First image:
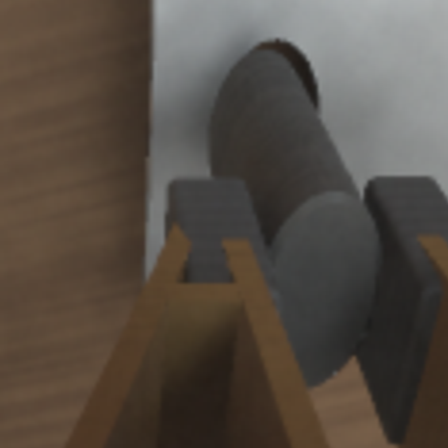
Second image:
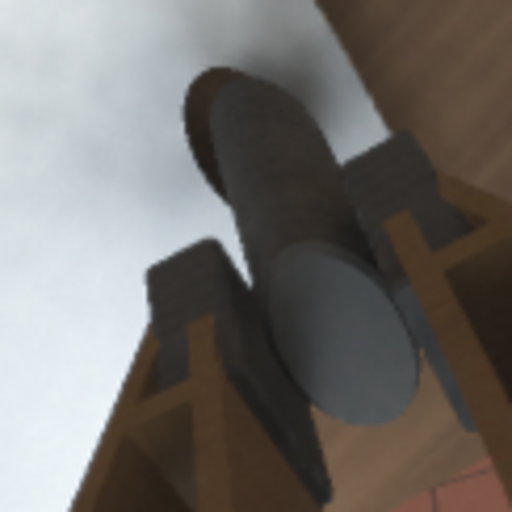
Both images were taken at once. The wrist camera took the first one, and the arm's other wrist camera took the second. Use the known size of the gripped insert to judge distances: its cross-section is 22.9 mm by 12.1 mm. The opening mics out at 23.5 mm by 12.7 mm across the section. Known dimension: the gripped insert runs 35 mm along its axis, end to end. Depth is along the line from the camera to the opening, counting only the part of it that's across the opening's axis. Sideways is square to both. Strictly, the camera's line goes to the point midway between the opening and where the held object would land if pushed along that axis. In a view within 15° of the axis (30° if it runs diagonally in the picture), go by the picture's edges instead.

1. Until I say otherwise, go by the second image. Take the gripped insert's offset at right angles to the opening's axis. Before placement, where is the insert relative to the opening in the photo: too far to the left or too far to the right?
It's too far to the right.
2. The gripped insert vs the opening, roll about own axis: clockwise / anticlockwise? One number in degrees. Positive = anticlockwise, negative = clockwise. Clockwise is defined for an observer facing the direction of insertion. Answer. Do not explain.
-1
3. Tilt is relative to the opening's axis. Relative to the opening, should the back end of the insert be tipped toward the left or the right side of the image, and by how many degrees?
Toward the right side, 3 degrees
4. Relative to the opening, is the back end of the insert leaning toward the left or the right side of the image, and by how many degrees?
Toward the left side, 3 degrees
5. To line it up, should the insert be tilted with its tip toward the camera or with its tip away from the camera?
Tilt it 4° with its tip away from the camera.
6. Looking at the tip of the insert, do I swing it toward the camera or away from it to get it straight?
Away
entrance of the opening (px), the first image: x=269, y=124
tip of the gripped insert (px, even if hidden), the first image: x=255, y=133
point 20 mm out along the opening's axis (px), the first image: x=292, y=213
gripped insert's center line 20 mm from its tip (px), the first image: x=287, y=217
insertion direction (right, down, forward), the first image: [0.05, -0.49, 0.87]
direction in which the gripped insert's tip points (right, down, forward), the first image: [0.00, -0.44, 0.90]
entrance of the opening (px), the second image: x=252, y=152
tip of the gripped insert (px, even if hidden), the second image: x=276, y=157
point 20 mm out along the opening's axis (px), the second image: x=287, y=230
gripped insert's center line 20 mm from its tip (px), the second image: x=311, y=251
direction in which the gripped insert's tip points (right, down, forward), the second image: [0.00, -0.44, 0.90]
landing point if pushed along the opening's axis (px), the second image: x=270, y=146
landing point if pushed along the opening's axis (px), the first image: x=252, y=120
